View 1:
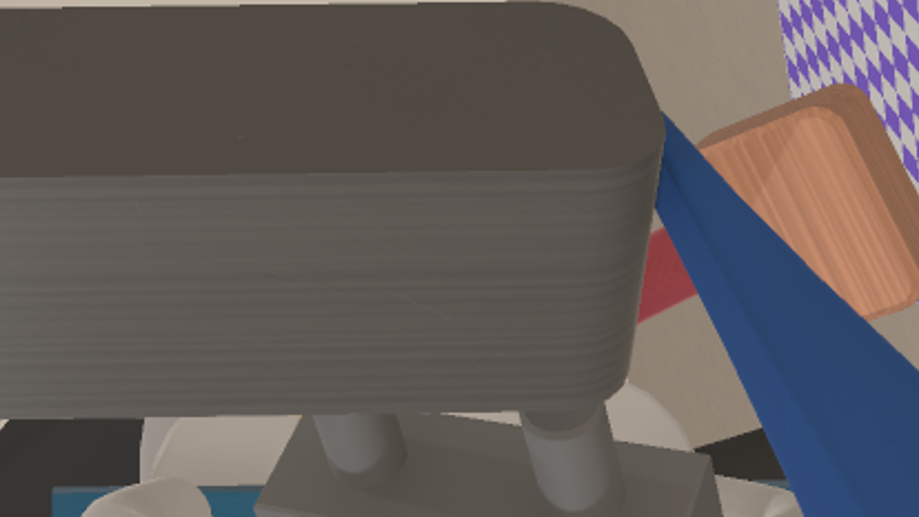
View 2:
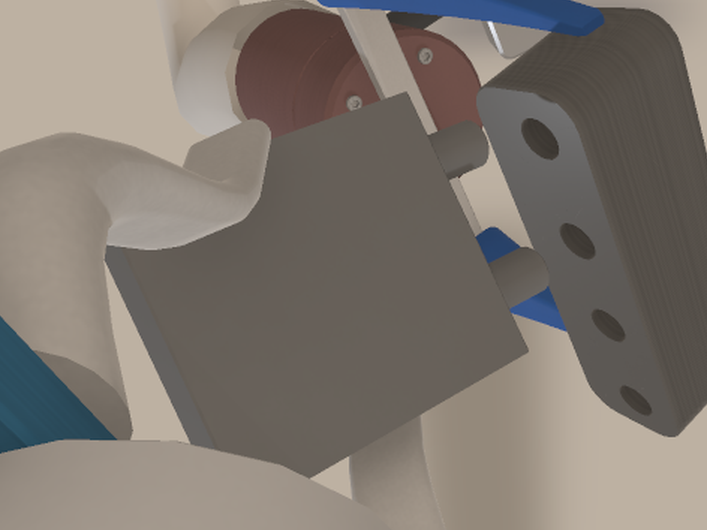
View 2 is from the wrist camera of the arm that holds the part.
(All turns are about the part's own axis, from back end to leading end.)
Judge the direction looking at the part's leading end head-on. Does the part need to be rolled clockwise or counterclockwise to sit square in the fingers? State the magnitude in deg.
Counterclockwise, 29°
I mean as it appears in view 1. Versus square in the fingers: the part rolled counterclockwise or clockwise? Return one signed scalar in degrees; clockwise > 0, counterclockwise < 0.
29
